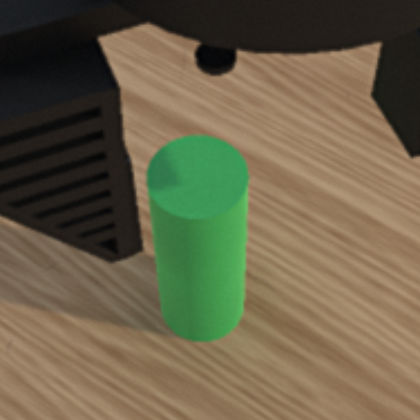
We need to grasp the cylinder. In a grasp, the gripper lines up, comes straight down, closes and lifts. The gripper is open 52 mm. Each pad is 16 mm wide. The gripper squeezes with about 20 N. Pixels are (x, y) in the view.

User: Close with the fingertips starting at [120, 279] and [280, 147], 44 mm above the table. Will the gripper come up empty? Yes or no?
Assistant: No
